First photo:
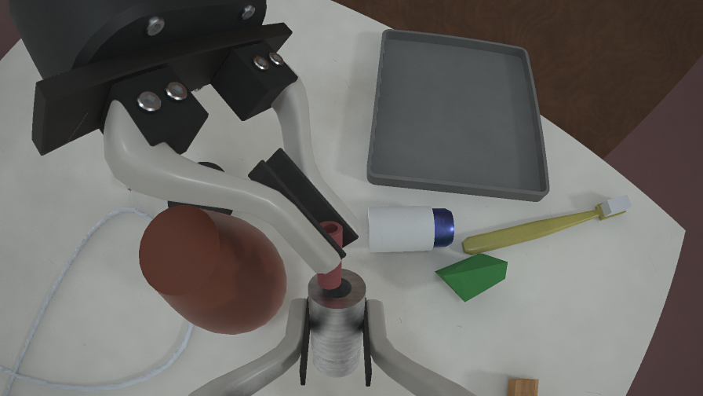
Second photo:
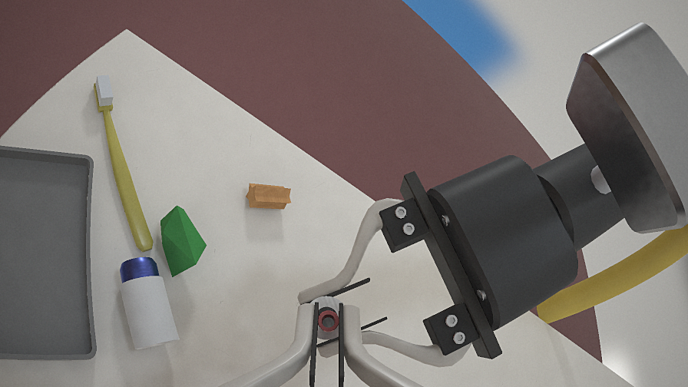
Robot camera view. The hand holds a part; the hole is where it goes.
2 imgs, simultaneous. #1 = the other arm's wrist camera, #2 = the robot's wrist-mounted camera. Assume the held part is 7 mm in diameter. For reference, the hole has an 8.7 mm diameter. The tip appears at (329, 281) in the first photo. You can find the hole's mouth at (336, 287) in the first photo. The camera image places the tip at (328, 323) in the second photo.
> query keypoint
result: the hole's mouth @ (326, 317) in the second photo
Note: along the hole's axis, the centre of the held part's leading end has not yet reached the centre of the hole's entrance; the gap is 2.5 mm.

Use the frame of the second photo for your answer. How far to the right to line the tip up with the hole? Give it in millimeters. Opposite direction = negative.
-1
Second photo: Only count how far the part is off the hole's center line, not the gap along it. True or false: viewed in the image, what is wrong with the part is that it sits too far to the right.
True
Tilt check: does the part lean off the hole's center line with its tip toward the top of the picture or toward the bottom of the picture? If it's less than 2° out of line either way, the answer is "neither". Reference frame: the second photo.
neither
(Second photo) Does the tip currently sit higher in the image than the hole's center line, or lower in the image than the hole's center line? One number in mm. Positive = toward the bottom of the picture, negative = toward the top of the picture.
2
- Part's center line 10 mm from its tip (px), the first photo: (329, 254)
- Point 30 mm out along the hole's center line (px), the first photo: (338, 200)
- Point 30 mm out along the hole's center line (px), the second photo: (325, 312)
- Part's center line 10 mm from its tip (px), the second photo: (328, 322)
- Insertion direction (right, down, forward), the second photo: [-0.03, 0.40, 0.92]
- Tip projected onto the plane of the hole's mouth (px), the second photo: (328, 323)
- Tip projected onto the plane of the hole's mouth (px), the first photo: (329, 287)
